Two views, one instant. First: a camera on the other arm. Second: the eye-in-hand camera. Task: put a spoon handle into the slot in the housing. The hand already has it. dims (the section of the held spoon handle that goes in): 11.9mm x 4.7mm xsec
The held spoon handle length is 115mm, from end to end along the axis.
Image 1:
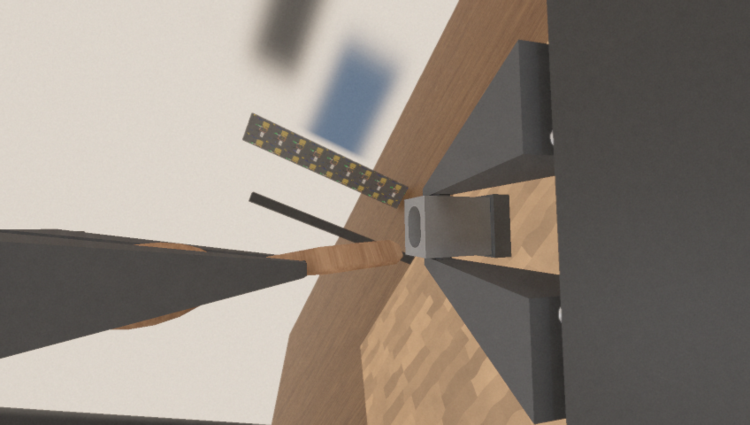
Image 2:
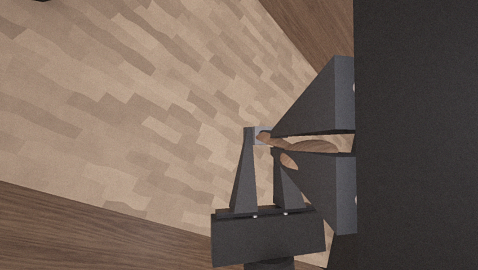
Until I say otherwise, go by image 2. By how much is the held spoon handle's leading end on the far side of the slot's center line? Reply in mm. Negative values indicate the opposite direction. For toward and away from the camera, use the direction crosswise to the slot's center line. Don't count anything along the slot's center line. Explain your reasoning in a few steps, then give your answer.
Image 2: leading end at (259,135), slot at (266,135)
Image 1: leading end at (399,250), slot at (414,226)
Let g be the gap along the axis, d the offset away from image 2's camera, and s the offset downward in image 2
s ≈ -0.9 mm
In image 2 it looks -7.4 mm out along the axis: 0.36 g + 0.93 d + 0.01 s = -7.4
In image 1 it looks 7.0 mm out along the axis: 0.89 g + 0.04 d - 0.46 s = 7.0
Solving: g = 7.9 mm, d = -11.0 mm
Final answer: -11.0

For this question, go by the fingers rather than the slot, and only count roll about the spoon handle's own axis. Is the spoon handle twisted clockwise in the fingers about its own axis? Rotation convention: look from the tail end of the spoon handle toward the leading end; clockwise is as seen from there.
No

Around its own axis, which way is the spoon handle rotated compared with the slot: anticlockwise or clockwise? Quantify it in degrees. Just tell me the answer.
30° anticlockwise

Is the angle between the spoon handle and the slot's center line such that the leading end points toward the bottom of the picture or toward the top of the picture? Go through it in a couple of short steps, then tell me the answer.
Leading end at (259,135)
50 mm back along its center line: (276,142)
If it were straight, that would be at (280,133)
The difference has a component of 8.2 px toward the bottom of the picture
At about 1.26 px/mm, that's 8.2 / 1.26 = 6.5 mm
Its tail end leans asin(6.5 / 50) = 7° that way, so its leading end points toward the top of the picture
Final answer: Up

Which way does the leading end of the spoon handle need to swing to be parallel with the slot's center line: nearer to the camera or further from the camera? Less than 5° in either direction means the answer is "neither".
neither
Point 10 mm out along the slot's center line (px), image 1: (395,227)
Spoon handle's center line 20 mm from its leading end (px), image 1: (360,255)
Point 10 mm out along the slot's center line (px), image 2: (270,135)
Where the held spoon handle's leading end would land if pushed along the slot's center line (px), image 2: (257,135)
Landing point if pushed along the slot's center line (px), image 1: (414,250)
